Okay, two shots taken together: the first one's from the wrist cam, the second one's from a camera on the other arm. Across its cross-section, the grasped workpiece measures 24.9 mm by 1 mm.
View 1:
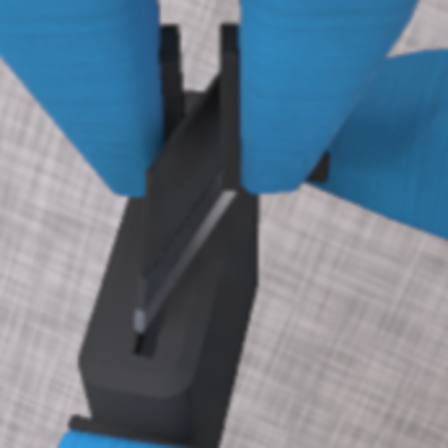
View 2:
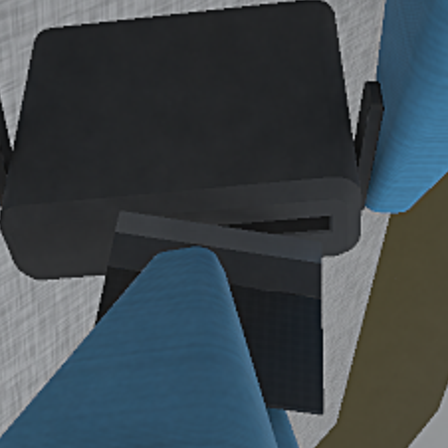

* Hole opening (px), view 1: (168, 261)
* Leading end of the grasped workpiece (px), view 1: (189, 254)
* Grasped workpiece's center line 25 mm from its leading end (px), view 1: (207, 102)
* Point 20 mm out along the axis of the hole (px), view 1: (156, 151)
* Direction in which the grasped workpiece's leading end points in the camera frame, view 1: [-0.10, 0.51, 0.85]
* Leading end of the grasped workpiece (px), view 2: (220, 229)
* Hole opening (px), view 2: (225, 233)
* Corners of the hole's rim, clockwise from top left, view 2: (120, 235), (330, 217), (330, 231), (124, 248)
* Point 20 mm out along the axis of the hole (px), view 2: (227, 361)
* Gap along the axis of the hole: 1.8 mm
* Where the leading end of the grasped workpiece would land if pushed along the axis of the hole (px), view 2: (220, 219)
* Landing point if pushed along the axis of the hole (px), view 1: (190, 263)

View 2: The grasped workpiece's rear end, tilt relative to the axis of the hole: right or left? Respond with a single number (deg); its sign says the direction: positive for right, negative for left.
-4

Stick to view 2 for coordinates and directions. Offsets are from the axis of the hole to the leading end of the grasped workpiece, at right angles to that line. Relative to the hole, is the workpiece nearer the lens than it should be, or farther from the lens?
Nearer

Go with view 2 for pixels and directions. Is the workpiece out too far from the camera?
No

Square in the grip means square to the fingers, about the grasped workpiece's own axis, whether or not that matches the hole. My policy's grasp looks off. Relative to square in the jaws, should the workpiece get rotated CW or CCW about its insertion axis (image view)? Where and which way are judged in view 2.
CCW

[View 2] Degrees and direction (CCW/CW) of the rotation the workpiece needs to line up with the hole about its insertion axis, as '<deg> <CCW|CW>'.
14 CCW

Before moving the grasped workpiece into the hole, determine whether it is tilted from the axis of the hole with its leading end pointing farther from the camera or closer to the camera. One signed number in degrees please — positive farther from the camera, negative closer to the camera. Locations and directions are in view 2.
+6

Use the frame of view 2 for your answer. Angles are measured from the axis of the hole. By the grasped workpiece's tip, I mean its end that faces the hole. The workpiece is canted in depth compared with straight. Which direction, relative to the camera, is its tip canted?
Away from the camera

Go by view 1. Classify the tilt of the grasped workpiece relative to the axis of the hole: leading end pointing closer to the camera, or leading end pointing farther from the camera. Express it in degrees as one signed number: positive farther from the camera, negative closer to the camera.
-1
